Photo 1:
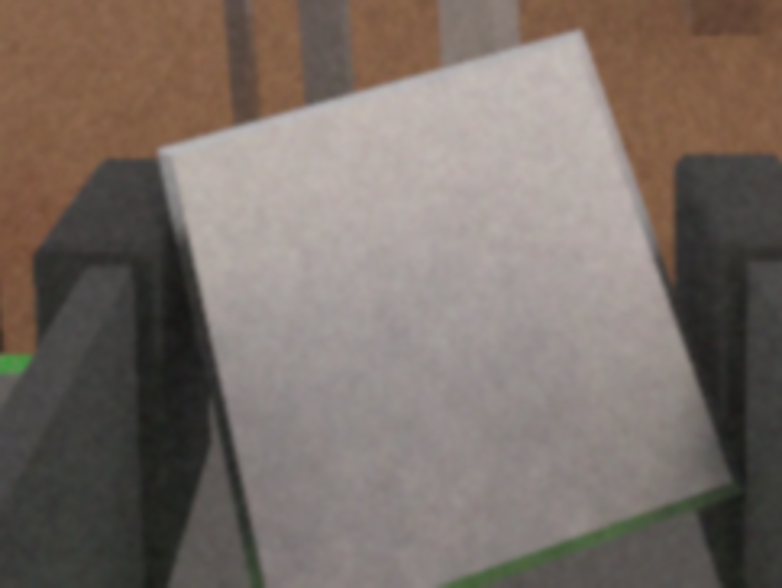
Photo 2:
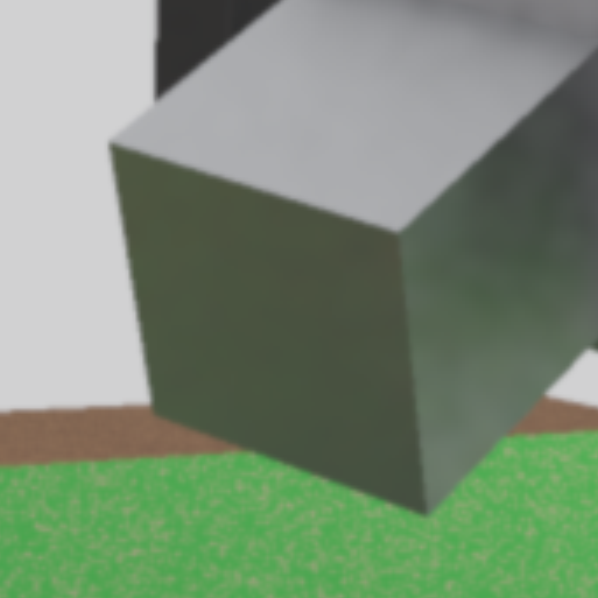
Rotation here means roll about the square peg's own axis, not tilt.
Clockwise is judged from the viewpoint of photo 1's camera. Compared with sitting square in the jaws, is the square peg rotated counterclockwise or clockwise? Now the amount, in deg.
Counterclockwise, 16 deg
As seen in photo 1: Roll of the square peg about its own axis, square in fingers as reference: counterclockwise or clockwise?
Counterclockwise
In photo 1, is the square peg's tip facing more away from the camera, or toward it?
Away
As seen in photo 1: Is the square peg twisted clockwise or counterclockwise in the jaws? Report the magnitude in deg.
Counterclockwise, 16 deg
